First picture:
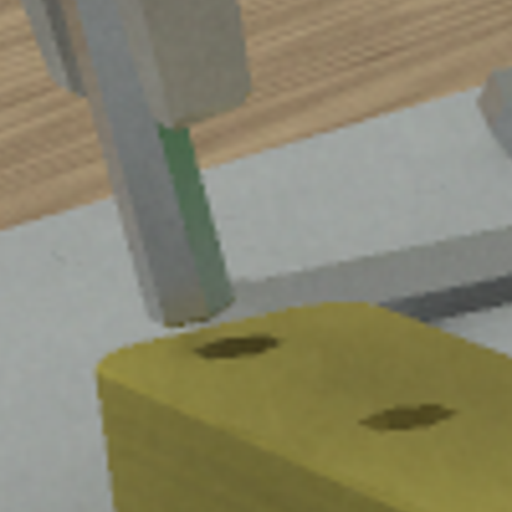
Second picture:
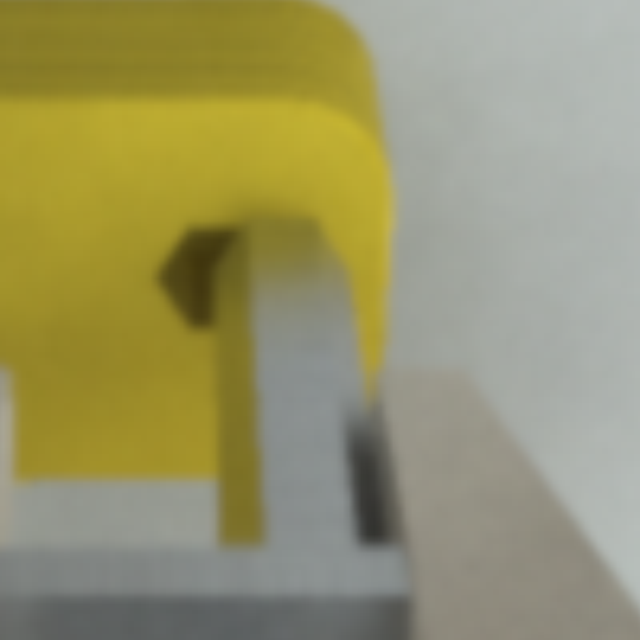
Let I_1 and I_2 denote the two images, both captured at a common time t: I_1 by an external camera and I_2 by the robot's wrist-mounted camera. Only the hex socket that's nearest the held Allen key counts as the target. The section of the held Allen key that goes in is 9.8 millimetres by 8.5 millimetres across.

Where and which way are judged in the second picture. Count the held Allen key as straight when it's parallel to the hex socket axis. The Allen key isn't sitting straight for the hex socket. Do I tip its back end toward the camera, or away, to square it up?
Away

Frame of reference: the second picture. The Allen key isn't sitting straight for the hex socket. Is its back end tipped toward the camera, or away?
Toward

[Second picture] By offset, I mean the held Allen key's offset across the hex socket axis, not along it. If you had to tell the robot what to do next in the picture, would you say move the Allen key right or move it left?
I'd say move it left.

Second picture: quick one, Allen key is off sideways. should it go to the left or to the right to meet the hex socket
to the left

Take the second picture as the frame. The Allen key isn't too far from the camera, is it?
No, it isn't.

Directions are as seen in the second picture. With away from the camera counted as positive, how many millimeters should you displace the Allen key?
2.8 mm

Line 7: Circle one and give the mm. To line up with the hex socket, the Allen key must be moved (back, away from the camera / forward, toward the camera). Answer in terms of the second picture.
Back, away from the camera, 2.8 mm
